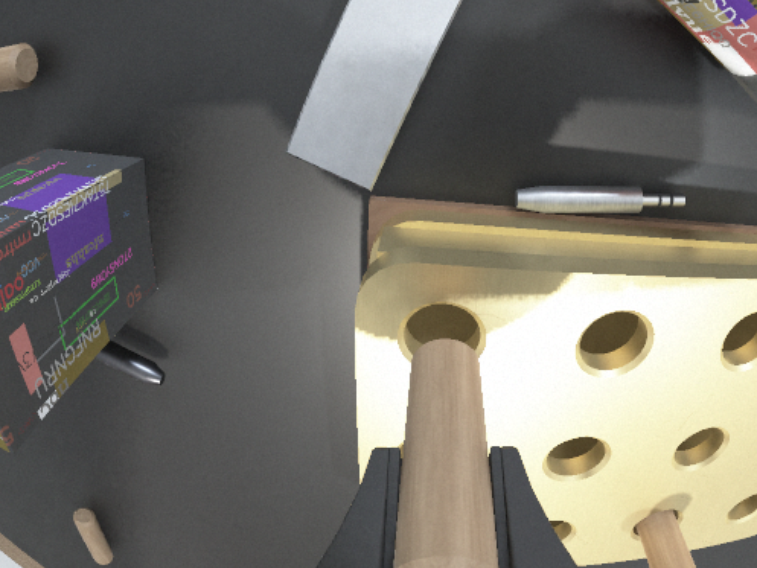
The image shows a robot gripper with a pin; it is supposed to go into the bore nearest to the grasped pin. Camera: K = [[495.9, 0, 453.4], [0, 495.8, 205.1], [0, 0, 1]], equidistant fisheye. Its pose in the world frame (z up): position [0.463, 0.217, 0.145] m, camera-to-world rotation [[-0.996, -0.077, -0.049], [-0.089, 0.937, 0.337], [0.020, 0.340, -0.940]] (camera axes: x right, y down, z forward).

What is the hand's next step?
It's lined up and straight, so push it straight in.

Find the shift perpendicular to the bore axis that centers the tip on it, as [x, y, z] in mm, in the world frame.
[0.7, -0.5, 0.0]

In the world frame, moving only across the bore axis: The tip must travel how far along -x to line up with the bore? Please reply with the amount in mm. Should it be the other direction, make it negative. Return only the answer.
-1

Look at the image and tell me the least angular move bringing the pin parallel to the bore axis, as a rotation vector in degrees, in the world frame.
[0, 0, 0]

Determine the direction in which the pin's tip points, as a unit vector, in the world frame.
[0.00, -0.01, -1.00]

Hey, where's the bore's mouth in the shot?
(442,339)

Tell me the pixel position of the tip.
(445,360)

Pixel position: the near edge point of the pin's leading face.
(445,340)

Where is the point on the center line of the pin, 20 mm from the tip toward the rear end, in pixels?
(445,431)

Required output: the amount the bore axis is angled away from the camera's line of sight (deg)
35

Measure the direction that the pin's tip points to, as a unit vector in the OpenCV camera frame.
[-0.01, -0.34, 0.94]

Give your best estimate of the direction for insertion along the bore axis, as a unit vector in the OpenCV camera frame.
[-0.02, -0.34, 0.94]

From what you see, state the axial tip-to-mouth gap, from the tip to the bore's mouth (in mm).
7

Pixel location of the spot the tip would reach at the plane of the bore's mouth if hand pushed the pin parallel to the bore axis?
(445,341)

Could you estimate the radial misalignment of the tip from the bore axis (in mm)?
1
